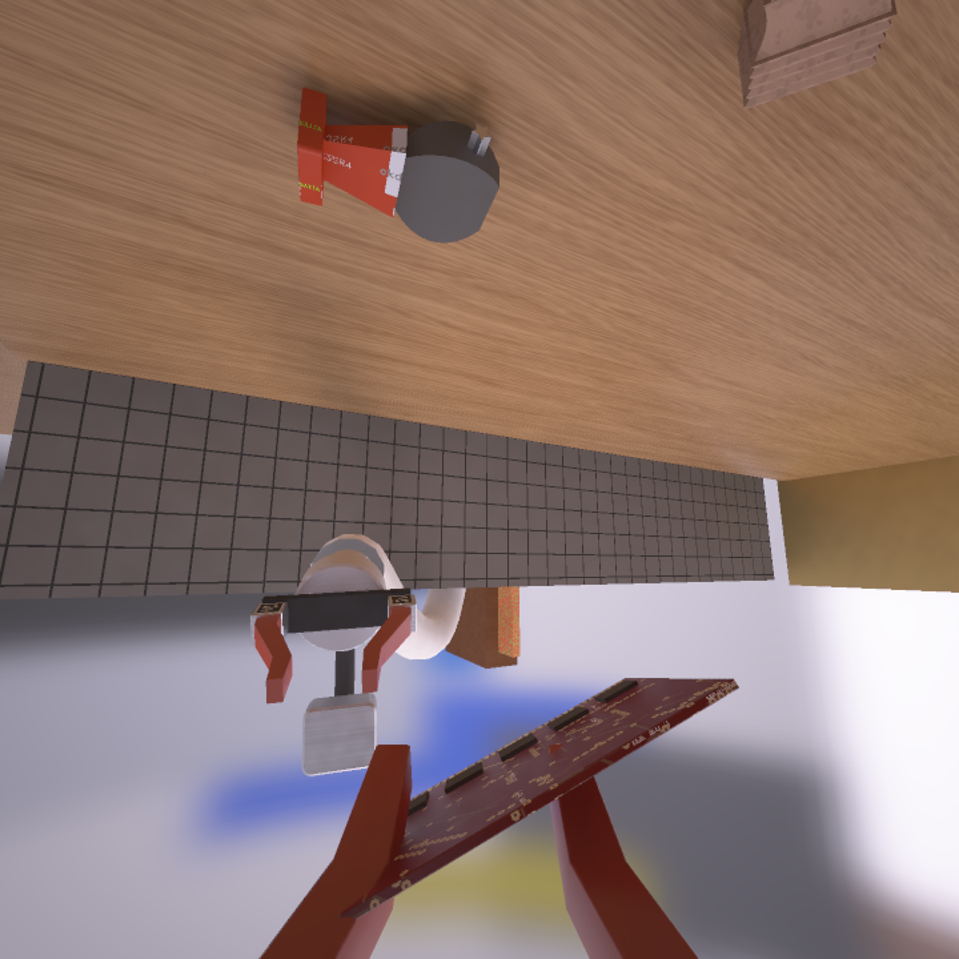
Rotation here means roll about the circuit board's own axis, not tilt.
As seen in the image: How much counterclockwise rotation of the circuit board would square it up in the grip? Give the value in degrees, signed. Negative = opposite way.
-25
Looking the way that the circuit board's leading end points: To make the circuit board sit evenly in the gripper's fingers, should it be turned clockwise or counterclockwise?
clockwise
